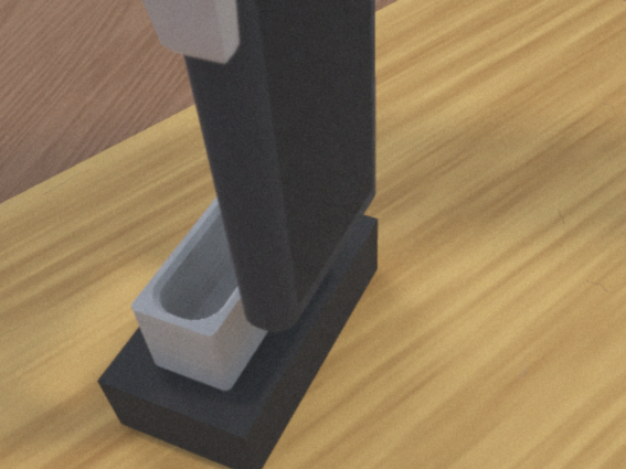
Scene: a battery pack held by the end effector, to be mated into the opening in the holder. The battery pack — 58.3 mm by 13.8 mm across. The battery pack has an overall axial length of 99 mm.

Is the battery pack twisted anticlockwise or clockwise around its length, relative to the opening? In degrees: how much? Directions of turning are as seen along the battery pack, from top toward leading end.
0°
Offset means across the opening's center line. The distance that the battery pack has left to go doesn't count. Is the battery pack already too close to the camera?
Yes
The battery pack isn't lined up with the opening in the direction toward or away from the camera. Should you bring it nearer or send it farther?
Farther
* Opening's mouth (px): [235, 234]
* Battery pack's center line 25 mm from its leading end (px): [306, 173]
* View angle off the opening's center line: 47°
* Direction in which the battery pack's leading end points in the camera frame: [0.03, 0.56, 0.83]
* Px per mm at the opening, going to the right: 3.5
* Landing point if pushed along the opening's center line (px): [317, 280]
